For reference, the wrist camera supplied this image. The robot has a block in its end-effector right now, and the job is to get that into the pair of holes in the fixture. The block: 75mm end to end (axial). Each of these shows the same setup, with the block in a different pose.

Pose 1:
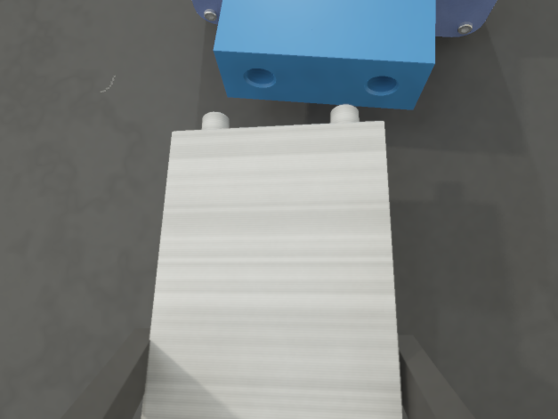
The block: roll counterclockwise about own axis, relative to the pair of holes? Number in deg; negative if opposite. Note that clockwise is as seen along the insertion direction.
5
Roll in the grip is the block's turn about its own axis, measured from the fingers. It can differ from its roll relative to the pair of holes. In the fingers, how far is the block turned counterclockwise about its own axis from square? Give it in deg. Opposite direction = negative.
8
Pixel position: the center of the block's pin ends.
[278, 114]
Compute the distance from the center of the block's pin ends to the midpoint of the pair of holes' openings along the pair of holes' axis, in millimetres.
12.9 mm

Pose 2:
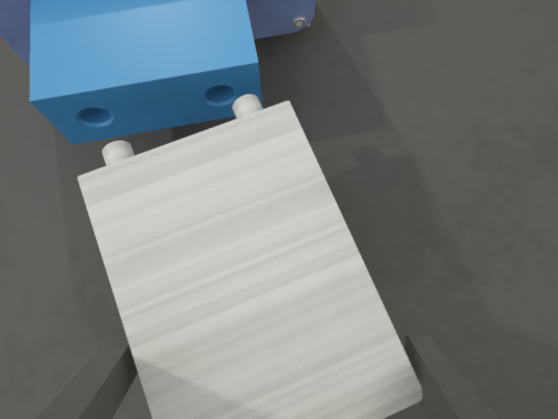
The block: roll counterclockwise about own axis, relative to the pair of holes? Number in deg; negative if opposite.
-2
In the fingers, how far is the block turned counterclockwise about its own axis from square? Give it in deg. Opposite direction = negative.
-2
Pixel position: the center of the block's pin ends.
[181, 123]
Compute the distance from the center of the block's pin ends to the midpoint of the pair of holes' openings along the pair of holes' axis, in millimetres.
9.2 mm
